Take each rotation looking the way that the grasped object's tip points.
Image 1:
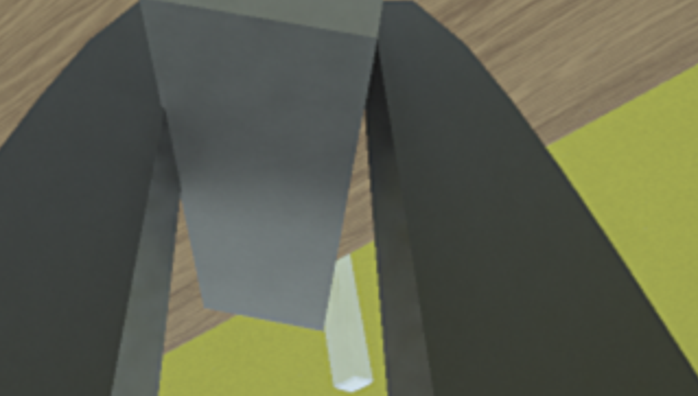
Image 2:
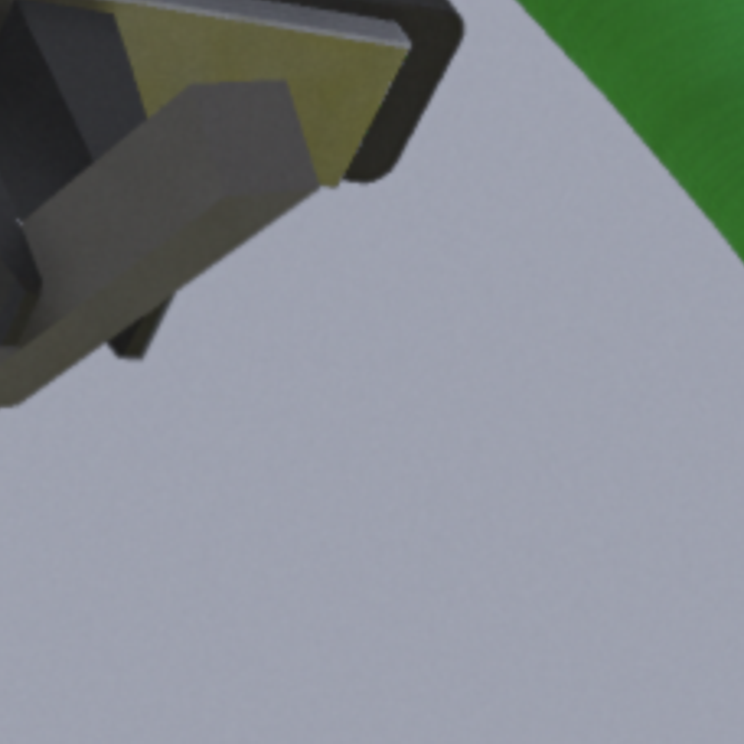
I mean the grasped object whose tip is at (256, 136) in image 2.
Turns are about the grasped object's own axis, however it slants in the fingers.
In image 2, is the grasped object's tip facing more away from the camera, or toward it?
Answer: toward

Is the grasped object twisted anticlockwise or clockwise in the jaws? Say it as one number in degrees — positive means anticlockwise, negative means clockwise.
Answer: -10

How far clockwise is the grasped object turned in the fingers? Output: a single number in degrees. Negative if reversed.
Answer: +10
